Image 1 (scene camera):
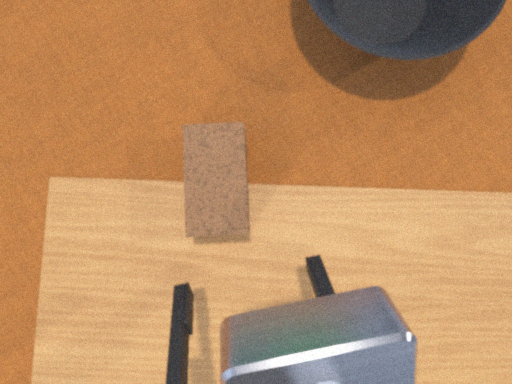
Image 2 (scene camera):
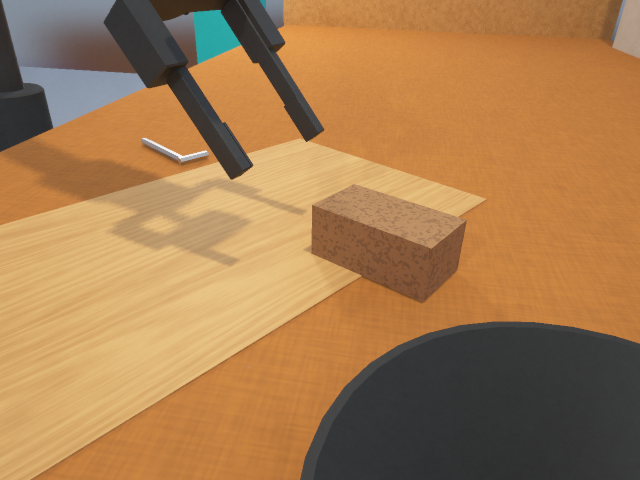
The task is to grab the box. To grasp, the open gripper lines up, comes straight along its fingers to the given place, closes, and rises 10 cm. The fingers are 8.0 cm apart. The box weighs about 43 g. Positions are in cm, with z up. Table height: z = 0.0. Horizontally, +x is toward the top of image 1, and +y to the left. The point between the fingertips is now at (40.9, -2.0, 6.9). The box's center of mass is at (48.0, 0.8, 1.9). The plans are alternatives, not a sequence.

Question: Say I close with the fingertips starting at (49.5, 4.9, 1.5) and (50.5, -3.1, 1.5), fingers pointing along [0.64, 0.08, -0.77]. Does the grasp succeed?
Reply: Yes

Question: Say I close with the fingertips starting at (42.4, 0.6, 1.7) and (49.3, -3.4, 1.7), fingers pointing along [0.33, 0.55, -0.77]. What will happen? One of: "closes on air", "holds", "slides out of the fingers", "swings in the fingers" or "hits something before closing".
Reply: slides out of the fingers

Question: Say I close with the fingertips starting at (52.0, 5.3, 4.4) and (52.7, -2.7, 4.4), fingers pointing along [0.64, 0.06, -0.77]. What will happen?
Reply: The fingers miss it, and close on air.

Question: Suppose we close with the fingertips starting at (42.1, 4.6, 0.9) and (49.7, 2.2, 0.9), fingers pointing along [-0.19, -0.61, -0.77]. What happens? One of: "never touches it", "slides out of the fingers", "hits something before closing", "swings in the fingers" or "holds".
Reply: hits something before closing
